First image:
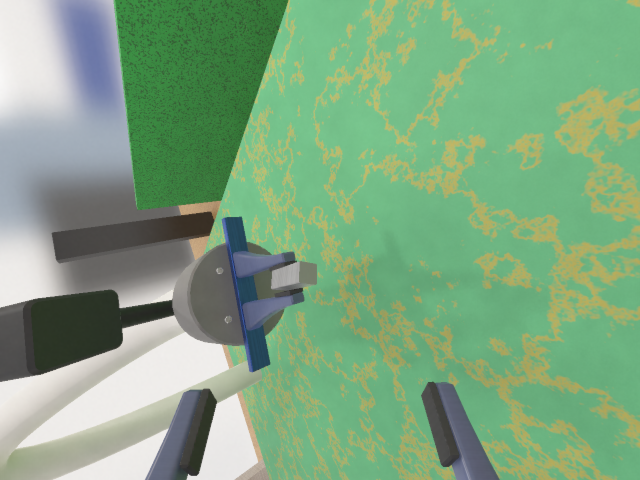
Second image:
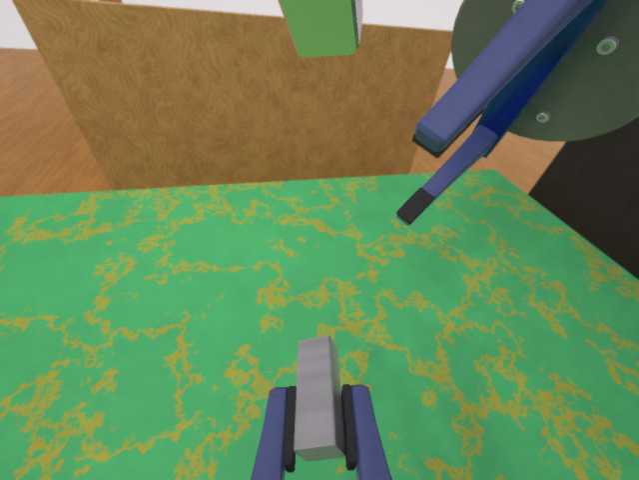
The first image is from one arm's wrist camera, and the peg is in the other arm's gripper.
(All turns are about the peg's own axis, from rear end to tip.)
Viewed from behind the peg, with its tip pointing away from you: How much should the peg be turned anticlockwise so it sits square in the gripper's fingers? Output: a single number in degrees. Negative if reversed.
-17
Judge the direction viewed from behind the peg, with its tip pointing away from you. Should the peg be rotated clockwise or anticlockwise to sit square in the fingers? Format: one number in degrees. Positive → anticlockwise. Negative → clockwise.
-17
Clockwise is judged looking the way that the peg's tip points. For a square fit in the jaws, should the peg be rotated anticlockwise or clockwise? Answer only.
Clockwise
